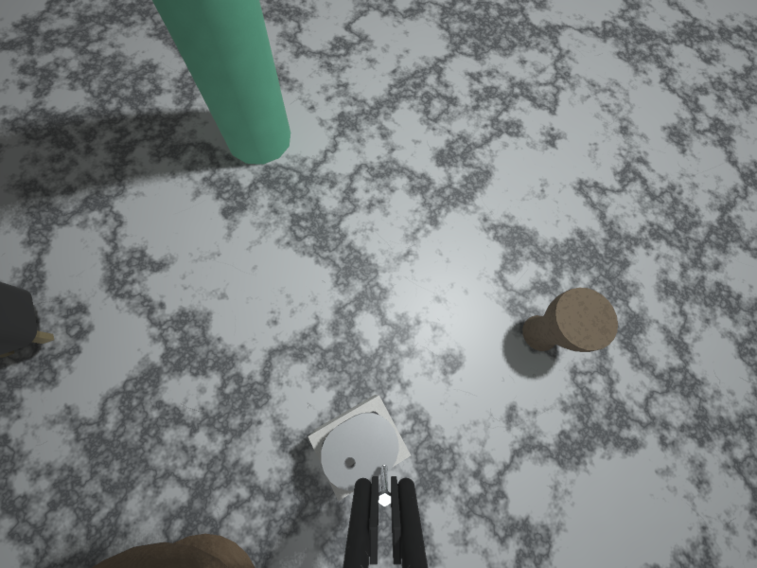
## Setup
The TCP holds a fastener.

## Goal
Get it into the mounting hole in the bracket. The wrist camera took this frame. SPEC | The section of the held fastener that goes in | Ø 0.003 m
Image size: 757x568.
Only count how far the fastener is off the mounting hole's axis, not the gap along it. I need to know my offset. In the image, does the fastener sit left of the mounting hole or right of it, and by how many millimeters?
Right of it, 15.1 mm
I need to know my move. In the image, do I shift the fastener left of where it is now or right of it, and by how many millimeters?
Left of it, 15.1 mm
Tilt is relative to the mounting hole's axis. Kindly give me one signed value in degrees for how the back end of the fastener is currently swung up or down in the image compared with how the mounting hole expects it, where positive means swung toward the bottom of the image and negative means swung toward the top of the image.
+16°
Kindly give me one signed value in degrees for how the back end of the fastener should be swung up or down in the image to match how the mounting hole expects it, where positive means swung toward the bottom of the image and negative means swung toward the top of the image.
-16°
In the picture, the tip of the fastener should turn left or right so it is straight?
left
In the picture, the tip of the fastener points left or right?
right
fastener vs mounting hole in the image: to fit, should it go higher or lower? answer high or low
high
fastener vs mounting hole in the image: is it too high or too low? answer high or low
low
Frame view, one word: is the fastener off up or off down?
down
